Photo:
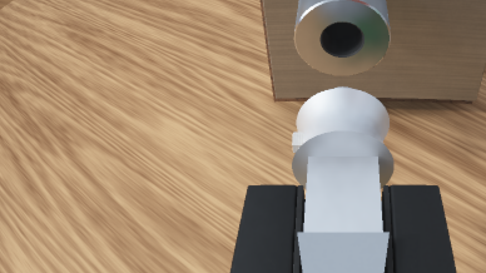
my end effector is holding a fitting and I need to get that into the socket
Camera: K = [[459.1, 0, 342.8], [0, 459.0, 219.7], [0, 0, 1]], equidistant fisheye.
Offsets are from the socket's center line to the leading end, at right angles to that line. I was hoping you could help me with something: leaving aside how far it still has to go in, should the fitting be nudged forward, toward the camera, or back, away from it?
forward

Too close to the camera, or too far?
Too far.

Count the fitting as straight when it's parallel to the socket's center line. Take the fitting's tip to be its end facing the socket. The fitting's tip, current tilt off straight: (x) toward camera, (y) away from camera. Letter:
y
